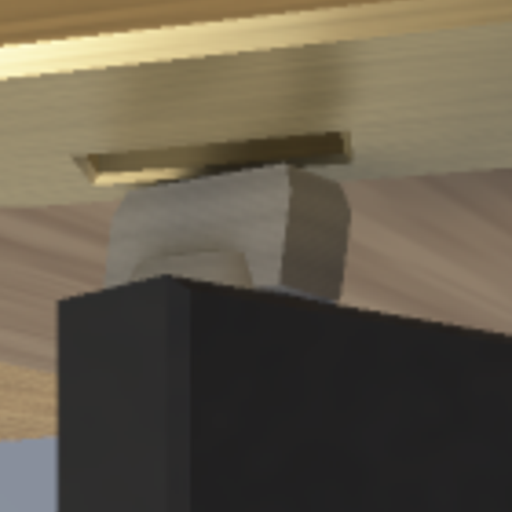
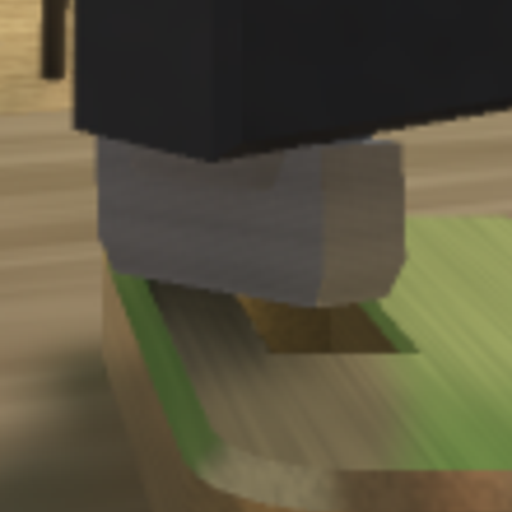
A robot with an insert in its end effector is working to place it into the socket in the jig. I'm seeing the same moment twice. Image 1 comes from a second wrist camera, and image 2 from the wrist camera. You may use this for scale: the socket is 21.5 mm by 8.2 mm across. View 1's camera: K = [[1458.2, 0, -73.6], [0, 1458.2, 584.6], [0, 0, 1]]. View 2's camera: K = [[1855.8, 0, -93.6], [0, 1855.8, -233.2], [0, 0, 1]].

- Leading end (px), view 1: (229, 187)
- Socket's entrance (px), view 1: (212, 159)
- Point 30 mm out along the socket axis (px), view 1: (212, 508)
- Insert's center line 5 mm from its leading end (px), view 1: (222, 243)
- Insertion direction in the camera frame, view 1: [0.00, -1.00, 0.00]
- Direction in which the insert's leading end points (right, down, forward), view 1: [0.12, -0.99, -0.04]
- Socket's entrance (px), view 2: (305, 300)
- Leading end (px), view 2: (245, 284)
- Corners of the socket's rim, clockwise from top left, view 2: (220, 258), (329, 258), (407, 349), (277, 349)
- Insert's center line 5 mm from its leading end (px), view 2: (243, 209)
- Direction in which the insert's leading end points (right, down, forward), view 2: [0.00, 0.99, -0.12]
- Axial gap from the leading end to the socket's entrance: 1.3 mm
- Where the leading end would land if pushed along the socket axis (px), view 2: (245, 304)
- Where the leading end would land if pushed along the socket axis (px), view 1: (229, 172)
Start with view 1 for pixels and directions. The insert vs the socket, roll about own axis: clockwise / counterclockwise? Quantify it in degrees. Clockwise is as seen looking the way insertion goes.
36.1 degrees counterclockwise
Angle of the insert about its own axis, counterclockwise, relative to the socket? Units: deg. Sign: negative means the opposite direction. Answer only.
36.1
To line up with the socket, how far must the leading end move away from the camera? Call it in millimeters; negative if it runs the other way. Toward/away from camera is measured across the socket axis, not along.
-4.2
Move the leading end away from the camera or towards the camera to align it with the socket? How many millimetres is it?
4.2 mm towards
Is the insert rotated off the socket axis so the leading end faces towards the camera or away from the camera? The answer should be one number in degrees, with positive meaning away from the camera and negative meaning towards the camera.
-0.8
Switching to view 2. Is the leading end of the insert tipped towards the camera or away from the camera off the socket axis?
Towards
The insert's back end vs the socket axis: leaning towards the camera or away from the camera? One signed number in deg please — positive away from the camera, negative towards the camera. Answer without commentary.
6.8
